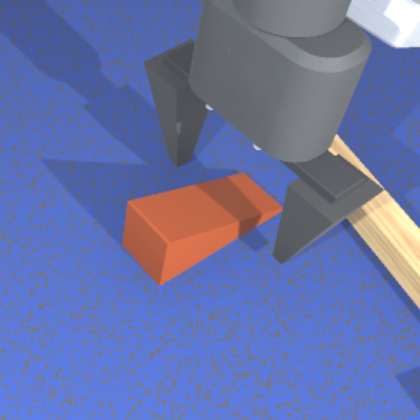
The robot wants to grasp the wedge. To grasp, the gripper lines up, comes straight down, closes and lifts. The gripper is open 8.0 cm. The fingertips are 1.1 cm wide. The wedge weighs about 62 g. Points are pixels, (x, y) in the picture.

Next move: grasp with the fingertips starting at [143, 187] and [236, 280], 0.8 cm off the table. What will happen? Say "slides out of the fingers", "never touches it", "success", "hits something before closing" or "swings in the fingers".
success
